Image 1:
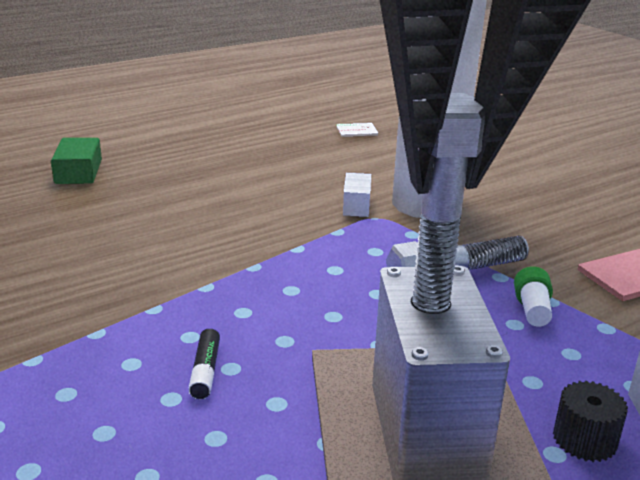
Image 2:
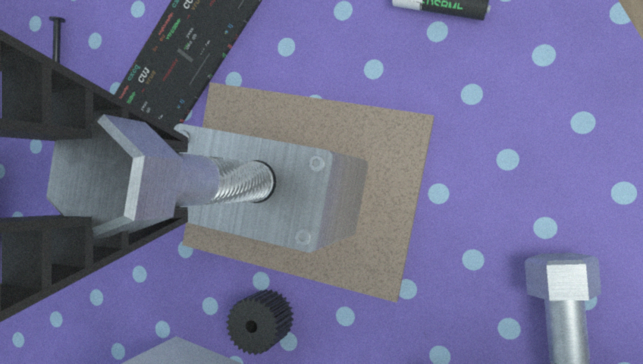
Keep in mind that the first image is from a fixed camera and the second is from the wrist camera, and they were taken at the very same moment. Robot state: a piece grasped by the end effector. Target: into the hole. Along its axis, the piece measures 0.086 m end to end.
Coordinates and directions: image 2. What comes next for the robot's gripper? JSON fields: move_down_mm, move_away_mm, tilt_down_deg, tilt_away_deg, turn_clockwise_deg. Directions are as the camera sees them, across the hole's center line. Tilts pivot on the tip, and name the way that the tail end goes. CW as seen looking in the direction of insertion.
{"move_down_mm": 0.0, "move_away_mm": -0.2, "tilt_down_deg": 0, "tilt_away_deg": 0, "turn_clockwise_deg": 0}
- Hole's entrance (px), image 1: (430, 302)
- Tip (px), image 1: (430, 302)
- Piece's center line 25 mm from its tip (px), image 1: (436, 249)
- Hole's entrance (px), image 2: (256, 181)
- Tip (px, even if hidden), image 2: (255, 181)
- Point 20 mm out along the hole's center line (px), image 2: (231, 181)
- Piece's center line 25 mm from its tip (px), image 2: (224, 180)
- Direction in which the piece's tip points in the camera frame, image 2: [0.30, 0.00, 0.95]
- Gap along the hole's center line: 0.2 mm
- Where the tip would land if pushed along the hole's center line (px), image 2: (255, 181)
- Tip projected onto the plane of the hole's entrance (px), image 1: (430, 302)

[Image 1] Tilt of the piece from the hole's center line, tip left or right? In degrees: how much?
0°
